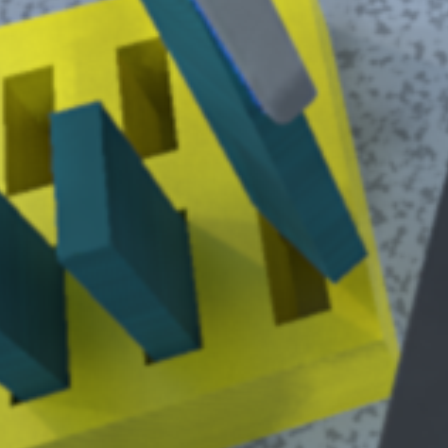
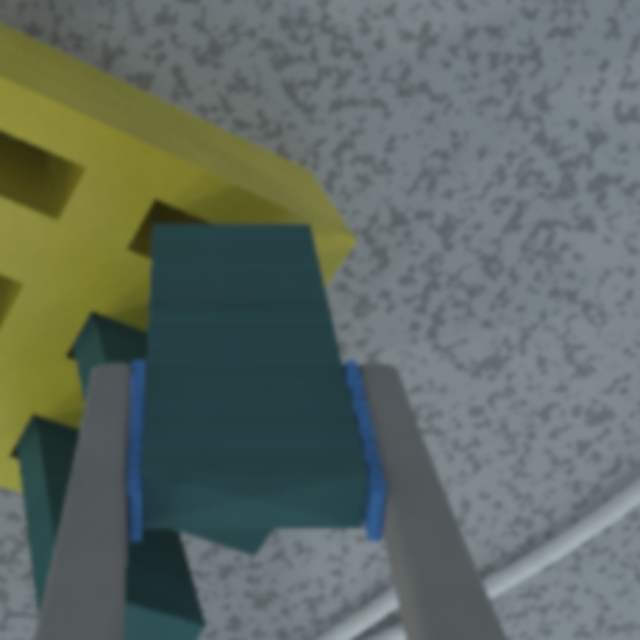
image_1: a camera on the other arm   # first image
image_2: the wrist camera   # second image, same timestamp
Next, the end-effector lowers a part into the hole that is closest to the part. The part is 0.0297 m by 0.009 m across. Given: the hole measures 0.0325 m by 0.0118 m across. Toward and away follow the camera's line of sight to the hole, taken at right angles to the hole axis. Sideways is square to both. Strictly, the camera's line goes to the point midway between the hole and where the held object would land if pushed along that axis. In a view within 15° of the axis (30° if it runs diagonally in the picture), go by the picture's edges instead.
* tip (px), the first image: (309, 230)
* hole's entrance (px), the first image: (291, 247)
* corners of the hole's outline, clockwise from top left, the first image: (252, 188), (305, 173), (332, 309), (275, 327)
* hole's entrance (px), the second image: (212, 255)
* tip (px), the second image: (231, 245)
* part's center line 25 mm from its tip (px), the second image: (236, 304)
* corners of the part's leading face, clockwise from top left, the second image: (152, 223), (310, 223), (307, 266), (153, 266)
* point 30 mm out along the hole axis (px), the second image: (247, 332)
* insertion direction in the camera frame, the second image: [-0.17, -0.52, 0.83]
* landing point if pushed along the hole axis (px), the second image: (225, 233)
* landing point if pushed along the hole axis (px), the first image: (314, 239)
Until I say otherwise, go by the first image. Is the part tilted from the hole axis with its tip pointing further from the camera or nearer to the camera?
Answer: nearer
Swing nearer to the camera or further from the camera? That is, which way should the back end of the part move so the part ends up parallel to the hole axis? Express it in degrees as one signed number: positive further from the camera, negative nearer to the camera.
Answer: -11
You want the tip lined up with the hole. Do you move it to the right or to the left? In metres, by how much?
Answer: 0.0049 m left
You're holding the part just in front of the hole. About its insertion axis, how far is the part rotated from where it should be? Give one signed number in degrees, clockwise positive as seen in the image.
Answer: -29°
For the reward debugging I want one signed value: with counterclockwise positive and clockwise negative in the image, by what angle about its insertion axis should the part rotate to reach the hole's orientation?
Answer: -29°
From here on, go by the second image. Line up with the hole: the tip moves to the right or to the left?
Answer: left
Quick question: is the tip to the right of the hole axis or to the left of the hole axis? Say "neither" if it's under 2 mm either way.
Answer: right
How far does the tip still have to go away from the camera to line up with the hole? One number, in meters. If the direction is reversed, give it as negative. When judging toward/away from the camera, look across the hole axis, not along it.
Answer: +0.0031
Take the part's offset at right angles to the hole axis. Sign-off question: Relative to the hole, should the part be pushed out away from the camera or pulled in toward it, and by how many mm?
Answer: Out away from the camera, 3.1 mm
